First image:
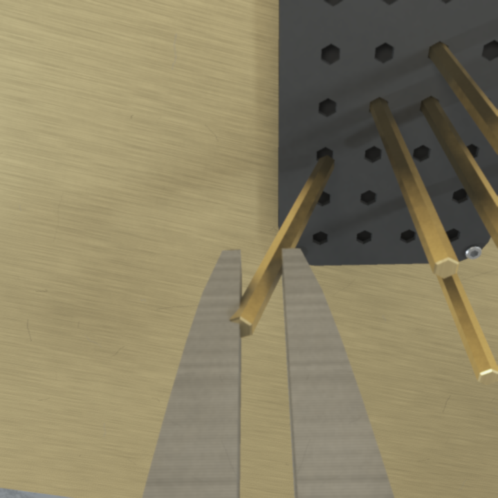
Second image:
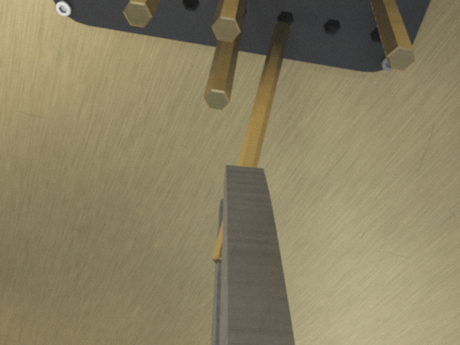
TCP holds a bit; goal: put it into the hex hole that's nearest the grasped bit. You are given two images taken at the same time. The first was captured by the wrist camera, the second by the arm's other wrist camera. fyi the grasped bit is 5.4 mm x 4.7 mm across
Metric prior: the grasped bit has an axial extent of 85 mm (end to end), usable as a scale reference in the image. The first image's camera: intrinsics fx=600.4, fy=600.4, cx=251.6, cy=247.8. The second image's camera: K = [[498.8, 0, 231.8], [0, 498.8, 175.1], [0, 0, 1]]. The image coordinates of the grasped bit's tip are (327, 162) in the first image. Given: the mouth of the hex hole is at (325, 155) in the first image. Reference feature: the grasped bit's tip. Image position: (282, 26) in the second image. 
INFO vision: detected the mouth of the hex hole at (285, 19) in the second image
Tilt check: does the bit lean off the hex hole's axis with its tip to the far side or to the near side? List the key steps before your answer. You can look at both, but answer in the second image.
If it were straight, the bit would be seen about 25° from end-on
It's seen about 42° from end-on
Its rear end leans 42 - 25 = 17° to the far side, so its tip points to the near side
So: Near side
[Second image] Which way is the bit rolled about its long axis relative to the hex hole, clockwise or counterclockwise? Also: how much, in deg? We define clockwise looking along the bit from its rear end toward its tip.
0°
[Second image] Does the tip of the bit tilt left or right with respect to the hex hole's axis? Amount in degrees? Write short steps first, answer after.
Tip at (282, 26)
50 mm back along its center line: (251, 148)
If it were straight, that would be at (279, 112)
The difference has a component of 27.3 px left
At about 3.74 px/mm, that's 27.3 / 3.74 = 7.3 mm
Its rear end leans asin(7.3 / 50) = 8° that way, so its tip points right
So: 8° right
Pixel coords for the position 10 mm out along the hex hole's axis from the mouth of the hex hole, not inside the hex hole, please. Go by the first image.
(328, 171)
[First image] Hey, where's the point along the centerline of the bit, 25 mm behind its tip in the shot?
(309, 197)
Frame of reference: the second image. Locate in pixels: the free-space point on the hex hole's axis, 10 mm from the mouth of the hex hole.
(284, 32)
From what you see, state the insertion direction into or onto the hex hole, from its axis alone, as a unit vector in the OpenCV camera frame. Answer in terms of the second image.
[0.09, -0.66, 0.74]
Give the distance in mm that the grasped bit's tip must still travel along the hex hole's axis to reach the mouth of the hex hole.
6.2 mm
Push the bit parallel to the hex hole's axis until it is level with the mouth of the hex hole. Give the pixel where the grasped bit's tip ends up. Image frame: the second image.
(282, 18)
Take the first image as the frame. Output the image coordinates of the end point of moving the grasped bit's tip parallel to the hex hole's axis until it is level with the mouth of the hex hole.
(325, 153)
